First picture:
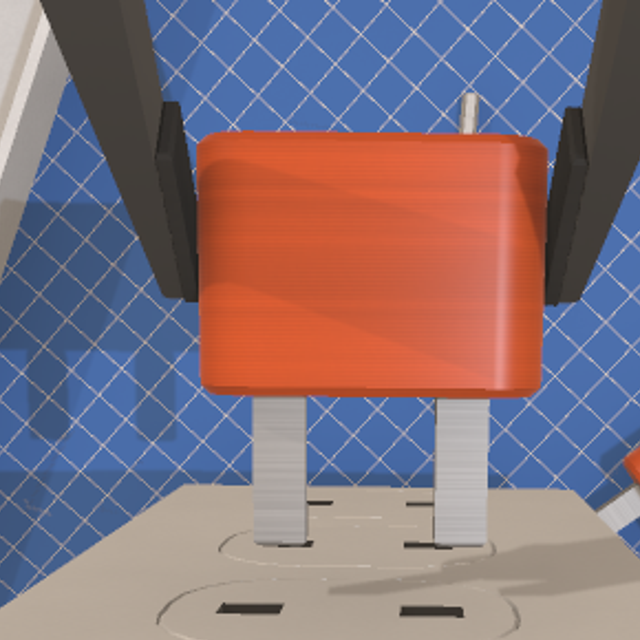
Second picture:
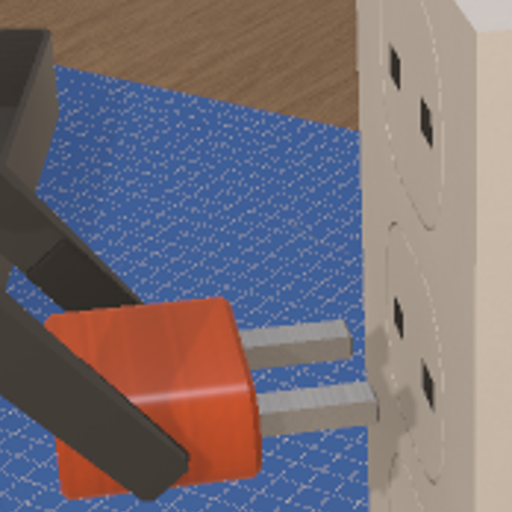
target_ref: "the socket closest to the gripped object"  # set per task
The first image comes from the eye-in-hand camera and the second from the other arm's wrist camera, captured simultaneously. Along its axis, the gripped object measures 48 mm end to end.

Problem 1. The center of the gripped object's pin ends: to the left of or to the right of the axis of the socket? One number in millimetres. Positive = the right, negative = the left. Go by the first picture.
3.5
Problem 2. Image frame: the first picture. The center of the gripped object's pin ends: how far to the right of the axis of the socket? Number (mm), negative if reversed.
3.5
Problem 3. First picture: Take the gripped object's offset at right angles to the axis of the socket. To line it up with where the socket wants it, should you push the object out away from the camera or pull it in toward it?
Pull in
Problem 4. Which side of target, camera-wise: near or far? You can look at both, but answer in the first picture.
Far.
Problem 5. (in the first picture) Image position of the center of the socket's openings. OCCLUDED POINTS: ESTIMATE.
(340, 610)
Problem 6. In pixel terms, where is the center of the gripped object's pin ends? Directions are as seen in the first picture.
(370, 543)
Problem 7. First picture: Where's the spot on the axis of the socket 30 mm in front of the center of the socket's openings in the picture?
(341, 360)
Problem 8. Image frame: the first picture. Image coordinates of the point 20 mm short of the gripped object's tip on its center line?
(371, 381)
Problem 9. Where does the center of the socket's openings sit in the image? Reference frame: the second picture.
(412, 350)
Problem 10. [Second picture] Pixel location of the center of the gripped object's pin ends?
(362, 369)
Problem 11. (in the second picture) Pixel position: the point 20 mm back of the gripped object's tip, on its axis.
(234, 383)
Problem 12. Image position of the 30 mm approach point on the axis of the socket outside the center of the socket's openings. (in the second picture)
(219, 372)
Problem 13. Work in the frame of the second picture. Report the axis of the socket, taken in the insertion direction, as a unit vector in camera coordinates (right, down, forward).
[0.98, -0.10, 0.19]
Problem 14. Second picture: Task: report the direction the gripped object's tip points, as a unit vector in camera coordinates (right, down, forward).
[0.98, -0.10, 0.19]
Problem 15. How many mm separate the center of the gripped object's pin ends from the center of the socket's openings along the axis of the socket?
7.4 mm
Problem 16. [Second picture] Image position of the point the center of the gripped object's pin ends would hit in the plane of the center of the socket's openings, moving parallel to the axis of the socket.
(408, 364)
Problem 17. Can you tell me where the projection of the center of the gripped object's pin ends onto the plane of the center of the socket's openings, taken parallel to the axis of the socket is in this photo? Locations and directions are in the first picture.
(369, 602)
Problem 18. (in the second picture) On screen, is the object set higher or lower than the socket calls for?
lower
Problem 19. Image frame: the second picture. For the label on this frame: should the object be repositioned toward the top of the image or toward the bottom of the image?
Top
